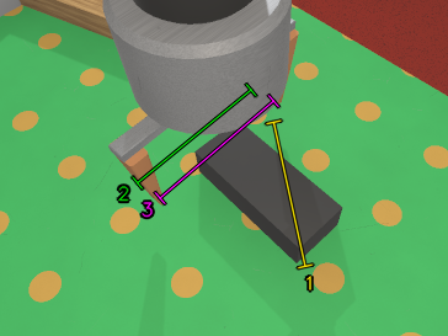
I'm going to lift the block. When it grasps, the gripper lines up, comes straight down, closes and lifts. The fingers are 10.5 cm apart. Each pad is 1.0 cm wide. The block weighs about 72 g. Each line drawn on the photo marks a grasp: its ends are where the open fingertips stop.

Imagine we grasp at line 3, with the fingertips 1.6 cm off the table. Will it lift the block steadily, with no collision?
Yes
